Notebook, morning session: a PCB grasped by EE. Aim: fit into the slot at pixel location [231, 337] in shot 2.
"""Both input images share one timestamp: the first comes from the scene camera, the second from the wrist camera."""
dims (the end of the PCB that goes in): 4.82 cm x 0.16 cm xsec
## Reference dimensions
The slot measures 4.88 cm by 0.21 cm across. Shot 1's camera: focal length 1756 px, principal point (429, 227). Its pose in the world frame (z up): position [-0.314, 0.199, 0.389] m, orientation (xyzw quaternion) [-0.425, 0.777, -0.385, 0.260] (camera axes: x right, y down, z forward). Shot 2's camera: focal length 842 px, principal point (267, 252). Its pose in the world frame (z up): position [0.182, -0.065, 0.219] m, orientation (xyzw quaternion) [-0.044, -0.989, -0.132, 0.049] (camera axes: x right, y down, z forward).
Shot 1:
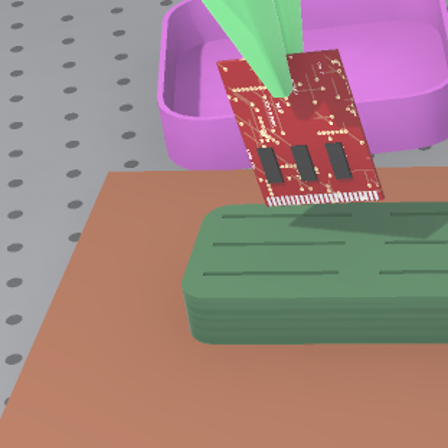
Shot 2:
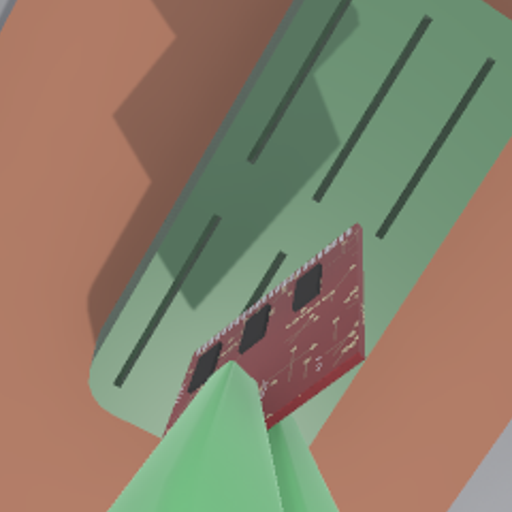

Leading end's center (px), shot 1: (324, 202)
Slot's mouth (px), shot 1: (278, 243)
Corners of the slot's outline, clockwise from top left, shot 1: (213, 242), (345, 241), (345, 244), (212, 246)
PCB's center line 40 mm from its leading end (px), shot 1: (291, 102)
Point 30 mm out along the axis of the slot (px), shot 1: (268, 174)
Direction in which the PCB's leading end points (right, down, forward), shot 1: [0.26, 0.86, 0.43]
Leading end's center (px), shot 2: (274, 292)
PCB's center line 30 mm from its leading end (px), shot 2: (260, 357)
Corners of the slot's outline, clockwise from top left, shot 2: (279, 250), (287, 254), (185, 420), (177, 416)
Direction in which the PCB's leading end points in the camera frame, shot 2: [0.10, -0.36, 0.93]
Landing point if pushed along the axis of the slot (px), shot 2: (266, 270)
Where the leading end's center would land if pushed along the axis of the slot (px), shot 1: (330, 241)

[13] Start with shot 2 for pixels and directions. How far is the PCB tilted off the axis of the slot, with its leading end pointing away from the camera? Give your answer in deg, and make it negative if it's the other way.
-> -3

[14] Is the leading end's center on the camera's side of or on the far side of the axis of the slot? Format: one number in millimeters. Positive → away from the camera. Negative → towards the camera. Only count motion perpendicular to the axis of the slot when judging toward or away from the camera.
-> -13.9

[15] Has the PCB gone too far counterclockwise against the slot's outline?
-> No

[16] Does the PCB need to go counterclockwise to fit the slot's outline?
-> Yes

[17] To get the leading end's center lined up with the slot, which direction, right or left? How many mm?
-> Left, 12.4 mm

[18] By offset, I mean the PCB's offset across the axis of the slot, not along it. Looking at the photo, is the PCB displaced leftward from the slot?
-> No

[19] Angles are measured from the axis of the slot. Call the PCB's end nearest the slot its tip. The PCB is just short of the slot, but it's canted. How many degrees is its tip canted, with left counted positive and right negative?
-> -13°

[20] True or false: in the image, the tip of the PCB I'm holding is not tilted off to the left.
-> True

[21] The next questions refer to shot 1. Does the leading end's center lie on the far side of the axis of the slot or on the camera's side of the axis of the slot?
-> Camera's side

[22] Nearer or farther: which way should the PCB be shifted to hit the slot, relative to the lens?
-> Farther
